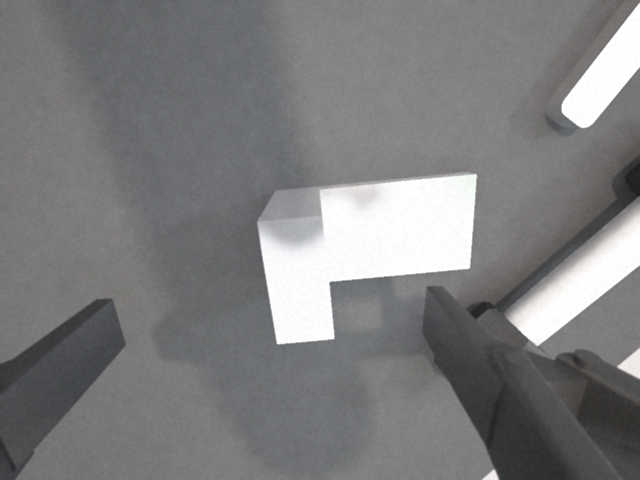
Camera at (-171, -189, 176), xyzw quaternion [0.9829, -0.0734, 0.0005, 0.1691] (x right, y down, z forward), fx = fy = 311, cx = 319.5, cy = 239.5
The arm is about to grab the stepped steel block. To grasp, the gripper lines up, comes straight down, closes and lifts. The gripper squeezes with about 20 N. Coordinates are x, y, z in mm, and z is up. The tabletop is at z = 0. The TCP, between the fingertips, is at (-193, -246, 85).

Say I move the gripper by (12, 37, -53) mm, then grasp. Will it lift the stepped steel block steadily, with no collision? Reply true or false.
false

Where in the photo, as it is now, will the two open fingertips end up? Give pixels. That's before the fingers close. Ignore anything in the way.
(184, 184) and (408, 176)

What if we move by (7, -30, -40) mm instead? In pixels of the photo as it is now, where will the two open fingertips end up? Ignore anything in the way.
(203, 325) and (412, 317)
